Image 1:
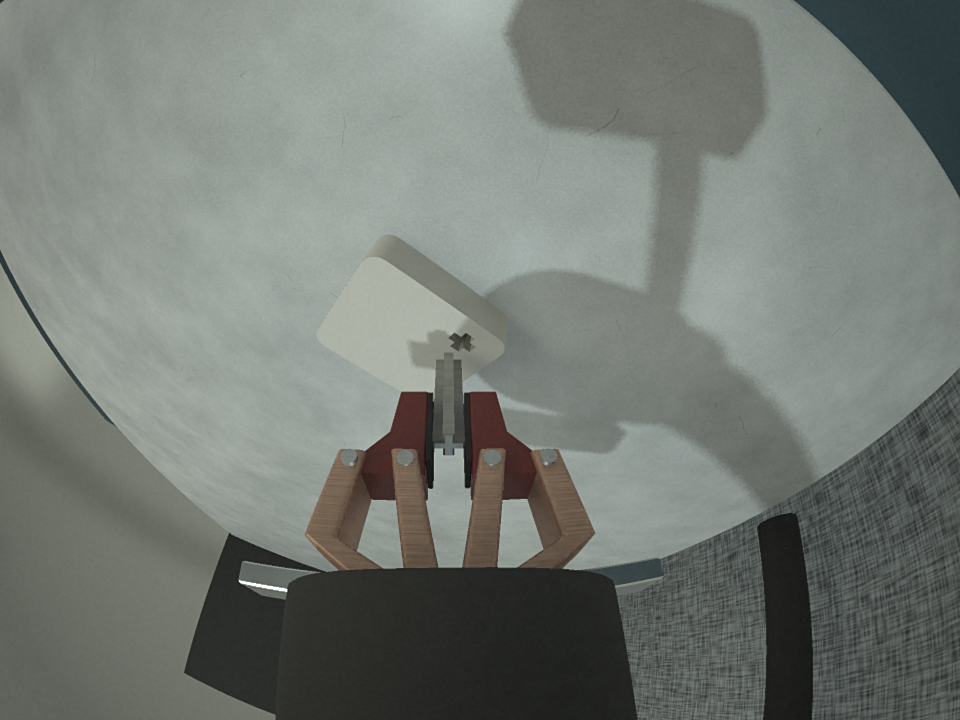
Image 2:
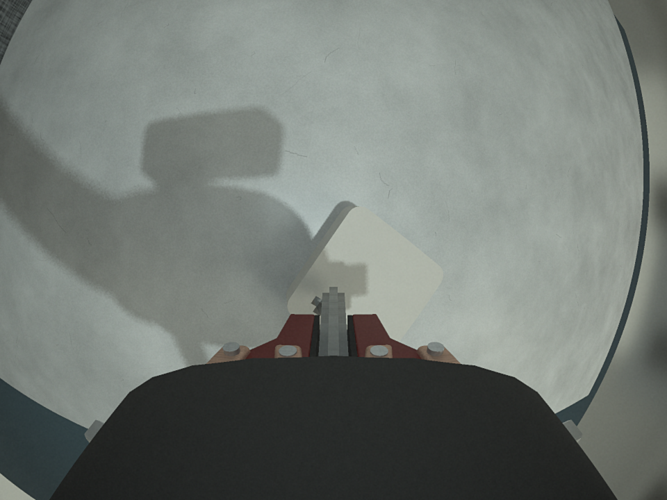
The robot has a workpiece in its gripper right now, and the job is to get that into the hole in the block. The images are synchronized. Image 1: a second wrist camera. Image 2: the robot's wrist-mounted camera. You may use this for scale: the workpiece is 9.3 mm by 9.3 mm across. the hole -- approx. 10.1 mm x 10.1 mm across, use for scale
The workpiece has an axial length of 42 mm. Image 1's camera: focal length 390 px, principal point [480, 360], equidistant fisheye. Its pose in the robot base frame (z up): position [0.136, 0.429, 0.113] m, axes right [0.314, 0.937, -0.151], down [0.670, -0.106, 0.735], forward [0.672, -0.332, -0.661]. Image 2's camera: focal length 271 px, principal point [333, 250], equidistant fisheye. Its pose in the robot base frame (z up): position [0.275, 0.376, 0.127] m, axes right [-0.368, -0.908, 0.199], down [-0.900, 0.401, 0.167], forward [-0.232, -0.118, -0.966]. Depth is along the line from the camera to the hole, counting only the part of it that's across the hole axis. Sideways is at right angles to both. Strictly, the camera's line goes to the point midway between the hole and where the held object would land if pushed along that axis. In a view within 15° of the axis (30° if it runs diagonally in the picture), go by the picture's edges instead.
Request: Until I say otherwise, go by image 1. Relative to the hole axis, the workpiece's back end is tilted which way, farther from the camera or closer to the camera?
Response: Closer
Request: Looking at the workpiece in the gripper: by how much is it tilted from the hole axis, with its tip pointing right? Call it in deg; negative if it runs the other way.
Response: -9
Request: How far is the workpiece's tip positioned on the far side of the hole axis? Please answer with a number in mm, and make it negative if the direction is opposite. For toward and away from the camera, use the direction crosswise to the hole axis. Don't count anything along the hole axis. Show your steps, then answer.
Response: Image 1: tip at [448, 362], hole at [462, 342]
Image 2: tip at [333, 295], hole at [322, 305]
Let g be the gap along the axis, d the offset away from image 1's camera, and s the offset to the right in image 1
s ≈ -2.9 mm
In image 1 it looks 8.3 mm out along the axis: 0.73 g + 0.69 d + 0.01 s = 8.3
In image 2 it looks -2.0 mm out along the axis: 0.39 g - 0.79 d - 0.47 s = -2.0
Solving: g = 5.0 mm, d = 6.7 mm
Final answer: 6.7
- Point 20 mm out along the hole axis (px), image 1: [451, 384]
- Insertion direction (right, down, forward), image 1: [0.15, -0.73, 0.66]
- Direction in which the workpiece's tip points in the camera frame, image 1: [-0.06, -0.57, 0.82]
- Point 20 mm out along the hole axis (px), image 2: [331, 323]
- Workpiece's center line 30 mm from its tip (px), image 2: [333, 343]
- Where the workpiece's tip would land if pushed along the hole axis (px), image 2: [331, 291]
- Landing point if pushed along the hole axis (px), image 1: [451, 352]
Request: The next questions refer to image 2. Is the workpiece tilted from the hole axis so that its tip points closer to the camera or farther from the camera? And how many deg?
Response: Closer, 8°
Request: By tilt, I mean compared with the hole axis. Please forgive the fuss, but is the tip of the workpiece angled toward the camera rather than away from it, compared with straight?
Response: Yes
